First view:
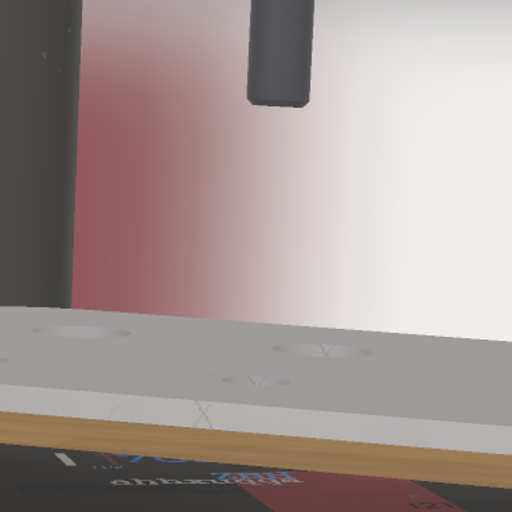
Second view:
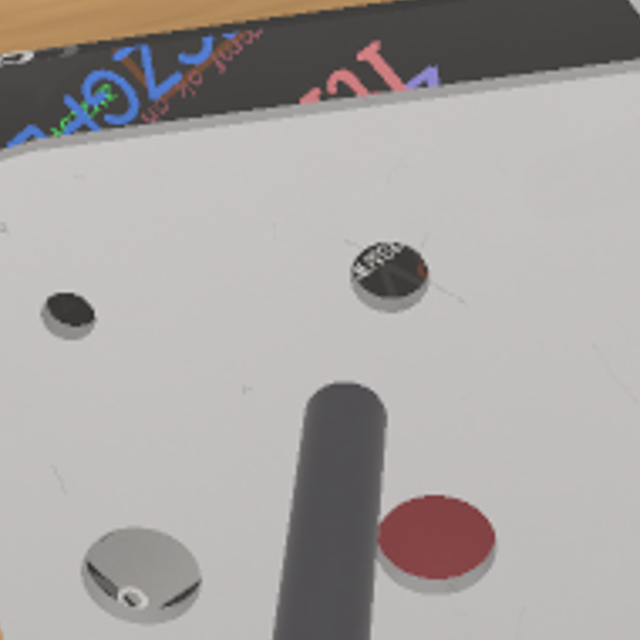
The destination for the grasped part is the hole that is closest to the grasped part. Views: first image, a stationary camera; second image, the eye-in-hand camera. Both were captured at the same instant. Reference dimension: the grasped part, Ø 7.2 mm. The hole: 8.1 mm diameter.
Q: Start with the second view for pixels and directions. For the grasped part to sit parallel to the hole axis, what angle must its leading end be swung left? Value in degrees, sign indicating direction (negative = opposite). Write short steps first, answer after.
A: Leading end at (346, 413)
20 mm back along its center line: (331, 545)
If it were straight, that would be at (332, 545)
The difference has a component of 1.3 px left
At about 12.62 px/mm, that's 1.3 / 12.62 = 0.1 mm
Its tail end leans asin(0.1 / 20) = 0° that way
So: 0
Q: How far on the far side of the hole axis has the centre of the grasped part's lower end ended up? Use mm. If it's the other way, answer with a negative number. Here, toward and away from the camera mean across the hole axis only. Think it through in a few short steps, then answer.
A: The second view: leading end at (346, 413), hole at (389, 277)
The first view: leading end at (277, 106), hole at (255, 381)
Let g be the gap along the axis, d the offset away from the second view's camera, and s the offset to the right in the second view
s ≈ -3.0 mm
In the second view it looks 12.0 mm out along the axis: 0.46 g + 0.89 d + 0.01 s = 12.0
In the first view it looks 31.4 mm out along the axis: 0.99 g + 0.12 d + 0.06 s = 31.4
Solving: g = 32.3 mm, d = -3.2 mm
So: -3.2
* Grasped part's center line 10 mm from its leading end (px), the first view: (281, 17)
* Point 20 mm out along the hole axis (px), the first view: (263, 211)
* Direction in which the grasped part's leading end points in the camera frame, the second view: [0.04, -0.58, 0.81]
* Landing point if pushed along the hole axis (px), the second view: (363, 245)
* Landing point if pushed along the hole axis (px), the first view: (264, 386)
